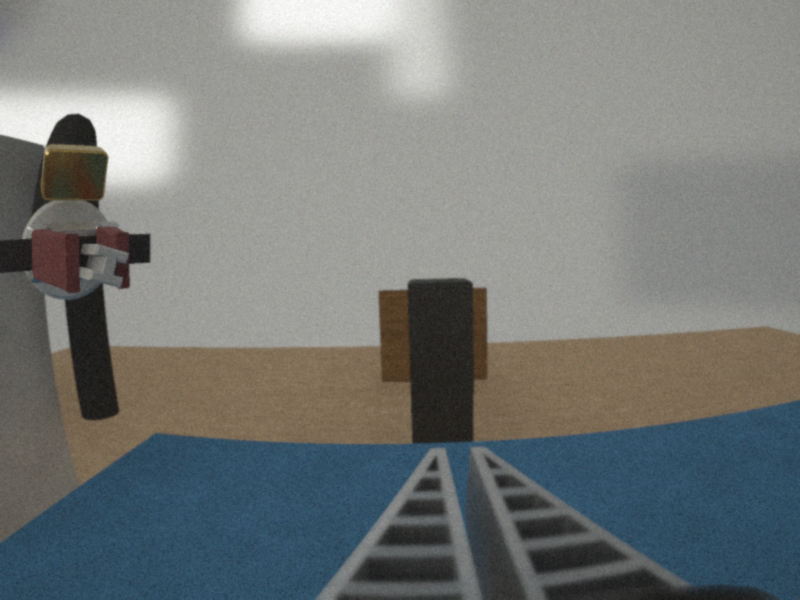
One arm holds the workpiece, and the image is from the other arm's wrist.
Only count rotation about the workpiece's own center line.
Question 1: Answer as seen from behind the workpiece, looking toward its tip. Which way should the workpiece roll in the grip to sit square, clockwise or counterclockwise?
Clockwise
